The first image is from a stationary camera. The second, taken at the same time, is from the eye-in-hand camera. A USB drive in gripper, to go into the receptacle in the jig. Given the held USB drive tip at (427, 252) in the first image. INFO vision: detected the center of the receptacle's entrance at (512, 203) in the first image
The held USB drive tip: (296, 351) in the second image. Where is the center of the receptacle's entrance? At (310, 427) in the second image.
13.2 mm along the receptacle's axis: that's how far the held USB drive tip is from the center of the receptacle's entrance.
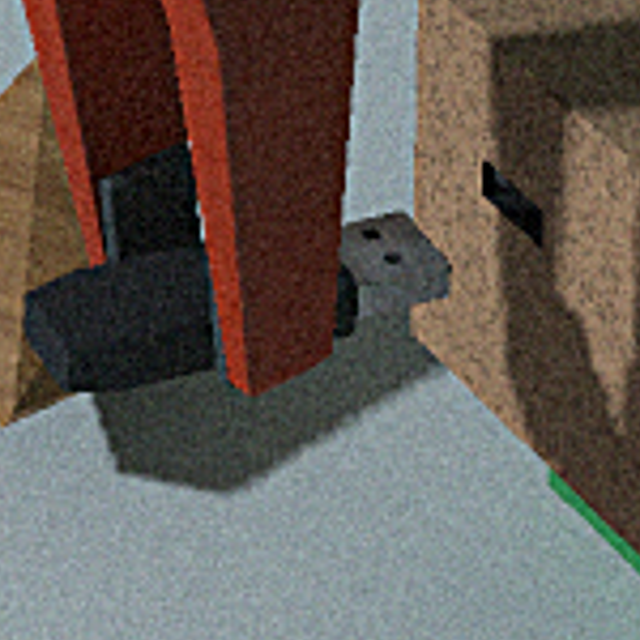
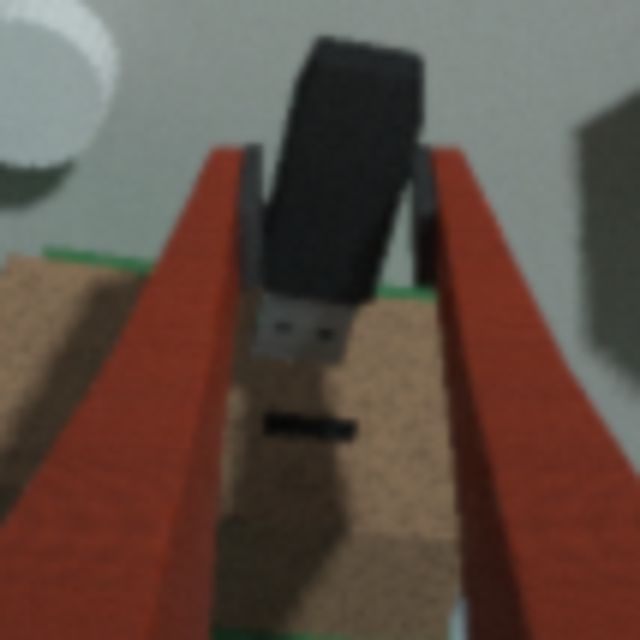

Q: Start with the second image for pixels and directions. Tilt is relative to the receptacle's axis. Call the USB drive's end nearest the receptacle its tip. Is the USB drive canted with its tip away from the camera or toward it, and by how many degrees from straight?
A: Tip away from the camera, 3°
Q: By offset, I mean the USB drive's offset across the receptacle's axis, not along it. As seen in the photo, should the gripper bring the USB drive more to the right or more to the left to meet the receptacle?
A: It should bring it more to the right.
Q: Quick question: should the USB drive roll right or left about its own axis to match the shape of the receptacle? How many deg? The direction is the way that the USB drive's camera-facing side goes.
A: left, 2°
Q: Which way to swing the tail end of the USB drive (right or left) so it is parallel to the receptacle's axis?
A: left
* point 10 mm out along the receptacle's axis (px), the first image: (437, 230)
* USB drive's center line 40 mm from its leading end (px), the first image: (93, 331)
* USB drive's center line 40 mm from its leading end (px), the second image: (359, 97)
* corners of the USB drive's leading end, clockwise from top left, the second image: (251, 332), (342, 347), (341, 370), (249, 355)
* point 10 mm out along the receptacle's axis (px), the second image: (316, 372)
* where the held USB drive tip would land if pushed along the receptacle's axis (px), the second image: (288, 425)
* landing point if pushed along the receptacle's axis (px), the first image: (527, 216)
